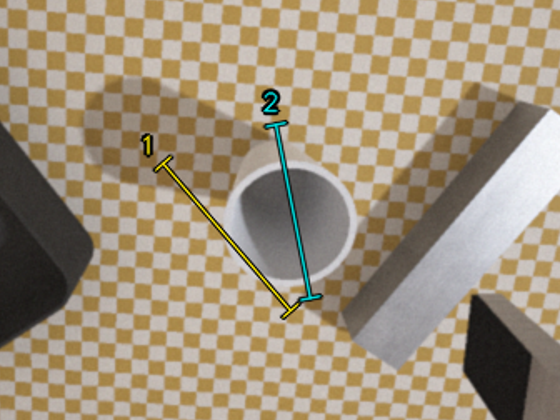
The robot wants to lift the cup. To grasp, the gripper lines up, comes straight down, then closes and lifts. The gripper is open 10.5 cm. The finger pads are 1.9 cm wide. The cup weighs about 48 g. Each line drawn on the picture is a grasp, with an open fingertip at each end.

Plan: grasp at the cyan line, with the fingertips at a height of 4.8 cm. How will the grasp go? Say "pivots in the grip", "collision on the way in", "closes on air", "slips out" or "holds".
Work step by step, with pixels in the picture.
Open fingertips: (275, 124) and (310, 298)
Way in: clear.
The fingers overlap it by 3.4 cm from their tips.
Width at the pads: 6.2 cm
Once gripped, the pads press on it head-on.
Weight: about 48 g
Center of mass: (281, 195), 0.5 cm horizontally from the middle of where it's gripped
The pads can hold that.
Answer: holds
